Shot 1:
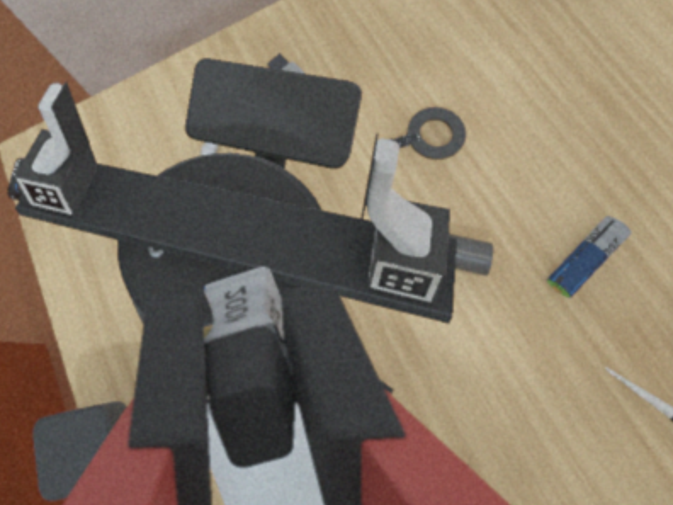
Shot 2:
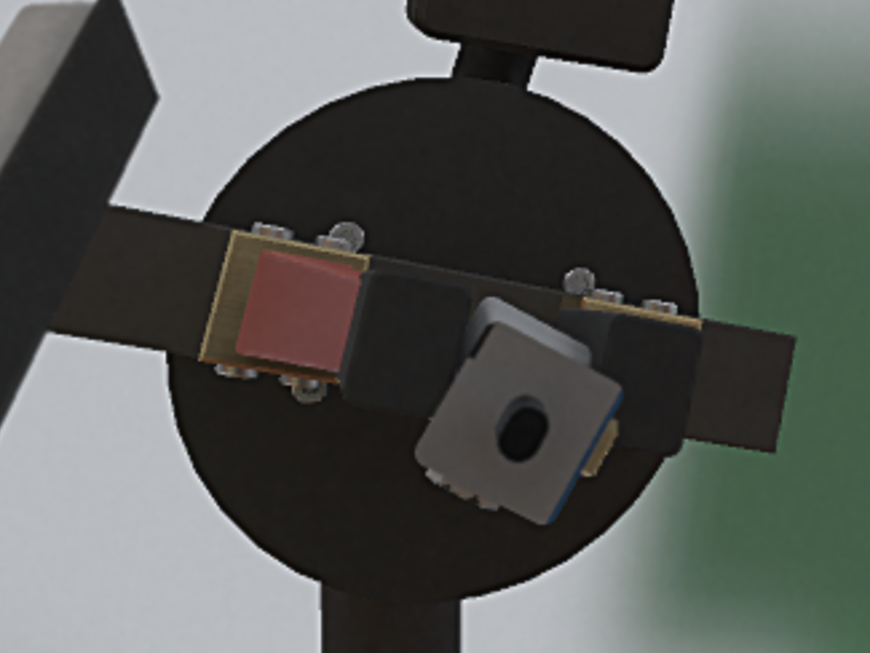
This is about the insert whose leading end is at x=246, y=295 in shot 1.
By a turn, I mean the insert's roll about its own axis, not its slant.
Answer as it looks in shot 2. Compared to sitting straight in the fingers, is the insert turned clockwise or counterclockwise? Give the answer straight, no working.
clockwise
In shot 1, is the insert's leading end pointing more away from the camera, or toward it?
away
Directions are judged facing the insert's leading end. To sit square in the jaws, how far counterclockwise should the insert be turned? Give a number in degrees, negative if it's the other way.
17.1
